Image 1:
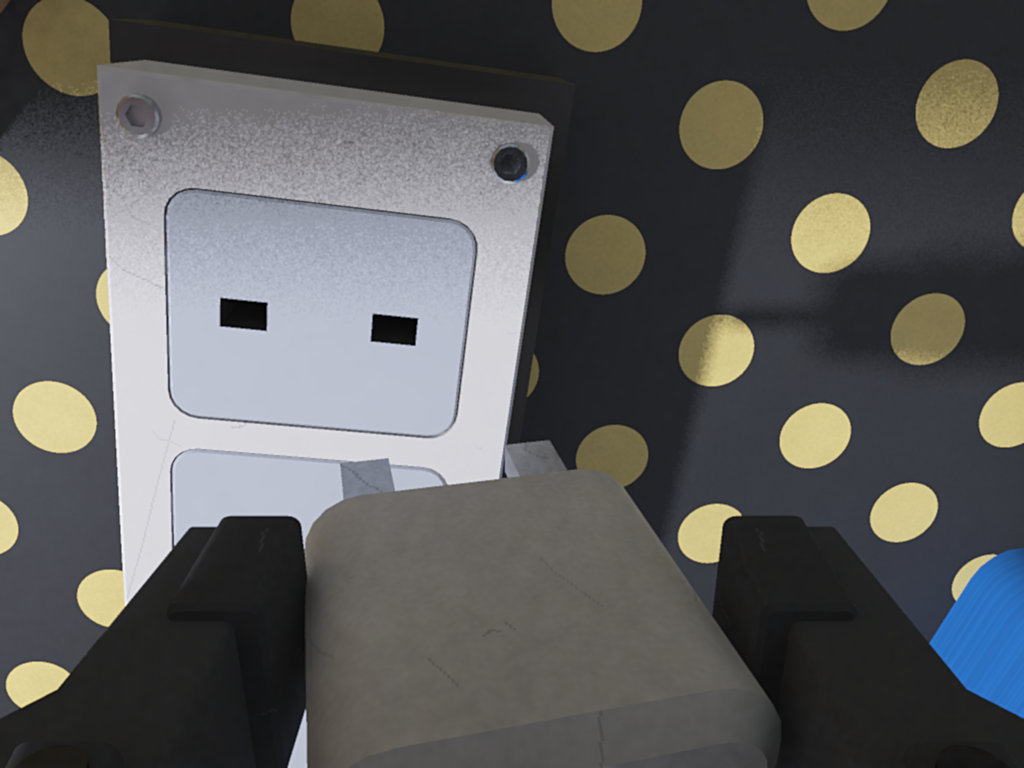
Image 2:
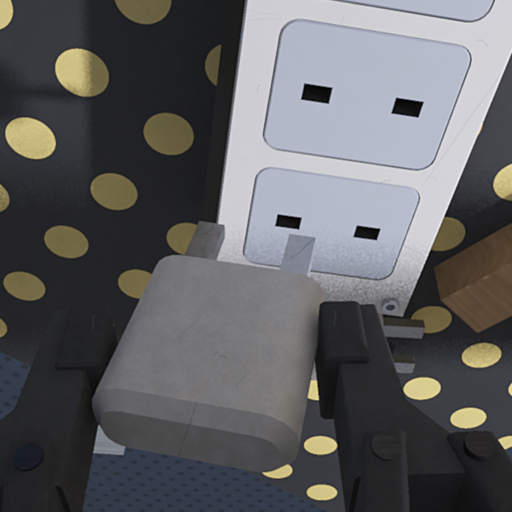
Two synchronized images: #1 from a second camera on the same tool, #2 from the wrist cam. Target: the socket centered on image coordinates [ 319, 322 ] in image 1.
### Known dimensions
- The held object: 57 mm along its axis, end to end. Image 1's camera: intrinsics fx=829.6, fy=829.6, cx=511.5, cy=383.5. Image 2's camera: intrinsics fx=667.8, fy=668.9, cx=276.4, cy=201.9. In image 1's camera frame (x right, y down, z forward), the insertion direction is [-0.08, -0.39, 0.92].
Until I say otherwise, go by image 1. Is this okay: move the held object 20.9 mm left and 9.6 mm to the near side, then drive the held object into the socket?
No. Swing the held object's tail end 8.9° left, pivoting on its leading end. Turn it 7.7° clockwise, as seen from its tail end. Then make that move, and slide it straight in.
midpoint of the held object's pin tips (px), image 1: [447, 462]
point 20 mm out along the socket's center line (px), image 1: [298, 373]
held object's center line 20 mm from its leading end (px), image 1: [475, 547]
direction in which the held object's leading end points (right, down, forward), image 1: [-0.23, -0.40, 0.89]
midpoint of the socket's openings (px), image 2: [327, 227]
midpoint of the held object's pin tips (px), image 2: [257, 234]
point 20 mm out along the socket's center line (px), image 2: [329, 279]
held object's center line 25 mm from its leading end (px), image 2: [232, 310]
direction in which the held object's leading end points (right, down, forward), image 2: [0.19, -0.60, 0.77]
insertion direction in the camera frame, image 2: [0.03, -0.63, 0.78]
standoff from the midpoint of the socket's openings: 19.3 mm
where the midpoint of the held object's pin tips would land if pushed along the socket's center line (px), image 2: [261, 185]
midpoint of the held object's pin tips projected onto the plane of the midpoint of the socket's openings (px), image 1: [446, 403]
